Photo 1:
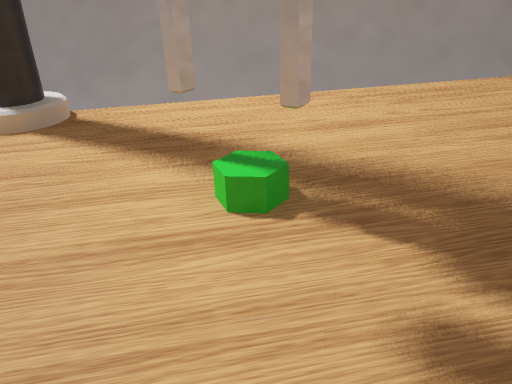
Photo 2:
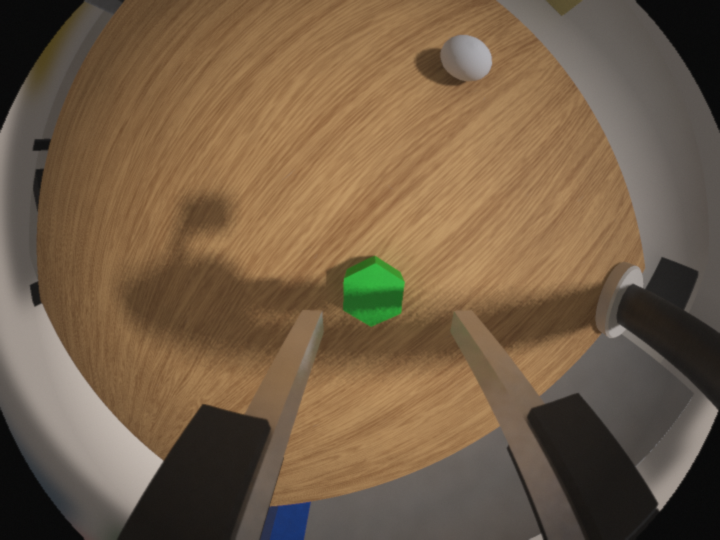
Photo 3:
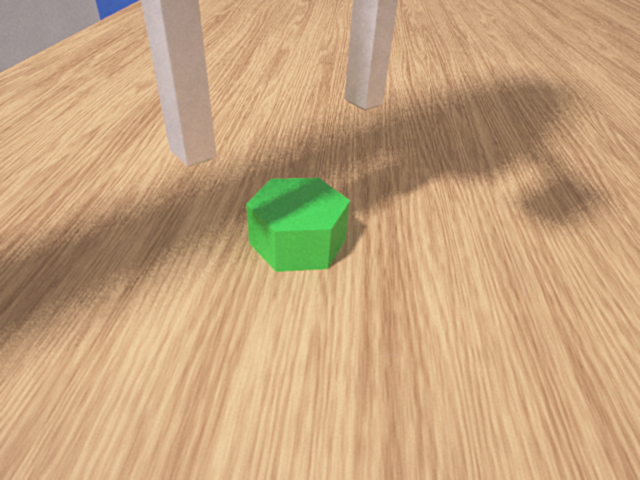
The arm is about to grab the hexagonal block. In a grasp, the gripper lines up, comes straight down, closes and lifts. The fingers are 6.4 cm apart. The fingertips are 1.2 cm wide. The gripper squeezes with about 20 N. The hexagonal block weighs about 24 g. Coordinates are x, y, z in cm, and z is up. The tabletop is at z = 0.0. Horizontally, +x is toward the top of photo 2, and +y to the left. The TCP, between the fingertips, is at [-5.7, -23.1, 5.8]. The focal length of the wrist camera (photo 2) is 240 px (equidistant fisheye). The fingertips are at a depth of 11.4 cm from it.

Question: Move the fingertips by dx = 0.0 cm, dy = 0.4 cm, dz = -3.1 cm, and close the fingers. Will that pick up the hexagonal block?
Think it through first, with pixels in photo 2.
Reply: Open fingertips: [325, 295] and [429, 296]
Their height above the table: 2.7 cm
Way in: clear.
Between the pads: nothing. They close 0.5 cm short of it.
Answer: No.

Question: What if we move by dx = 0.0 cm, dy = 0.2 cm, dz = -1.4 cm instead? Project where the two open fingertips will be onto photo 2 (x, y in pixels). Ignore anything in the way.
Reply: [324, 308] and [440, 309]

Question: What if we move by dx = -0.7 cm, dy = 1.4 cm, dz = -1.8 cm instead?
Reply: [306, 315] and [417, 316]

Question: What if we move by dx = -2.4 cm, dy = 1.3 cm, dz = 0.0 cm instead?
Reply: [302, 357] and [420, 360]
